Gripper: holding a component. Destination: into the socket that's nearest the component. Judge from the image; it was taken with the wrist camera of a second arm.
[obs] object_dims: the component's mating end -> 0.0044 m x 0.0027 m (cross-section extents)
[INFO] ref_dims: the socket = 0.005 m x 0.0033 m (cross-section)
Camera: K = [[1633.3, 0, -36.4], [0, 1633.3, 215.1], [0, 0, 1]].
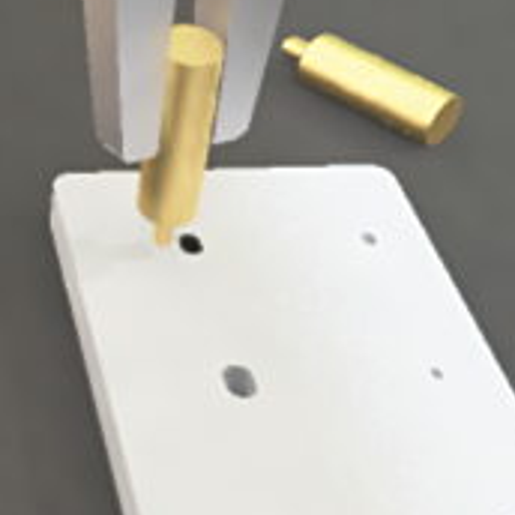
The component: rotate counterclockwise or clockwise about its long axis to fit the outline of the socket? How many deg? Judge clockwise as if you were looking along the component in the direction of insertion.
Unclear from this view: somewhere between 22° clockwise and 21° counterclockwise. I'd look again from closer, or from another side.
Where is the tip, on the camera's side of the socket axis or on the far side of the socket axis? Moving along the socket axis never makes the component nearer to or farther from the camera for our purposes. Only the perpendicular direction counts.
camera's side
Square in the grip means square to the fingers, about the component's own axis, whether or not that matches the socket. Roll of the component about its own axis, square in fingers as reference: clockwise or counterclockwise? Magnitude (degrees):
Unclear from this view: somewhere between 54° clockwise and 11° clockwise. I'd look again from closer, or from another side.
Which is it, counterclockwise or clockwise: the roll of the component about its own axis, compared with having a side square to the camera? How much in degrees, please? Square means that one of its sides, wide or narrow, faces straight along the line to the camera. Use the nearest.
Can't tell exactly from this view: probably between 14° clockwise and 28° counterclockwise. A closer look or another angle would help.
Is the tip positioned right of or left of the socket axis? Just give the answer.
left
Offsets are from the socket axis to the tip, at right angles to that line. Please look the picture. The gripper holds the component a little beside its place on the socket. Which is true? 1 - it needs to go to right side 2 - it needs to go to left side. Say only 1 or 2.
1
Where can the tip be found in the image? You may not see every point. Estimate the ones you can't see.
(161, 239)
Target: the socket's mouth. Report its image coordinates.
(190, 244)
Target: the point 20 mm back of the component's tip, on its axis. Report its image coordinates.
(177, 133)
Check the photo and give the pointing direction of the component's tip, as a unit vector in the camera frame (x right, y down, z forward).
[-0.04, 0.80, 0.59]
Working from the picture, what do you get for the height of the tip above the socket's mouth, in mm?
2
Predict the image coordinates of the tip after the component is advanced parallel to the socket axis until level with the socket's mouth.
(160, 248)
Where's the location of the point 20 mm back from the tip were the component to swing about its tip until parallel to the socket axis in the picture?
(177, 133)
